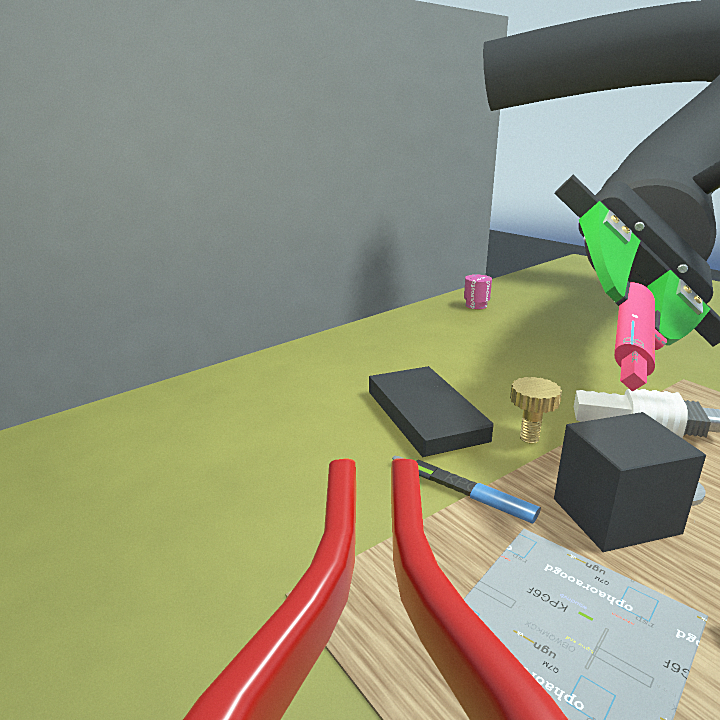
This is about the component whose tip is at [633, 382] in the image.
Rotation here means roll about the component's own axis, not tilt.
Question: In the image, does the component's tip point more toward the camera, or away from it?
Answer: toward
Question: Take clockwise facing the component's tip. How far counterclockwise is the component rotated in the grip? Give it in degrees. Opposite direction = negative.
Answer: 1.3
